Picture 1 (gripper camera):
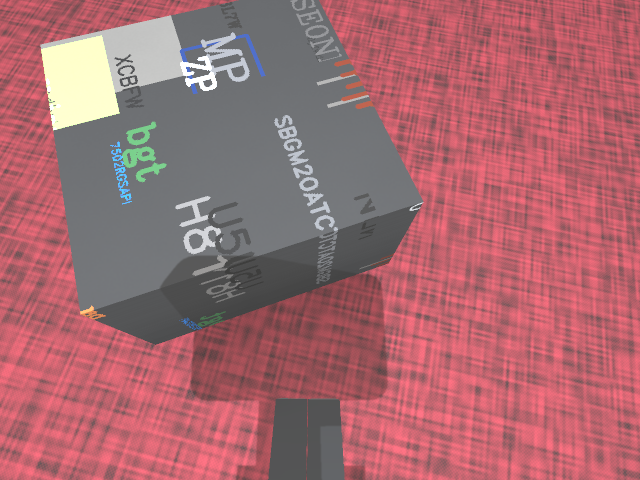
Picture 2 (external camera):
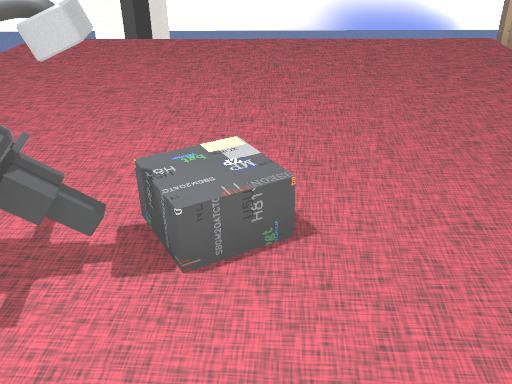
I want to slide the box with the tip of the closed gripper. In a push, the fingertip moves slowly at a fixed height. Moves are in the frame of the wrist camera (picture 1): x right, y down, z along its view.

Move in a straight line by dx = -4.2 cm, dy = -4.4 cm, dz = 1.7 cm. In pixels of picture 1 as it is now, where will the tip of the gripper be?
[181, 260]

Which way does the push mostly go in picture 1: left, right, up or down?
up

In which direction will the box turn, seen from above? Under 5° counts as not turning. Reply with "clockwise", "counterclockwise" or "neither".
clockwise

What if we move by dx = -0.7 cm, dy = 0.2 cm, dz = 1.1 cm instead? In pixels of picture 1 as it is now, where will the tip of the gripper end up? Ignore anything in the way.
[285, 410]

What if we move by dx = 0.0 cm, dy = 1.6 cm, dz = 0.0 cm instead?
[307, 475]
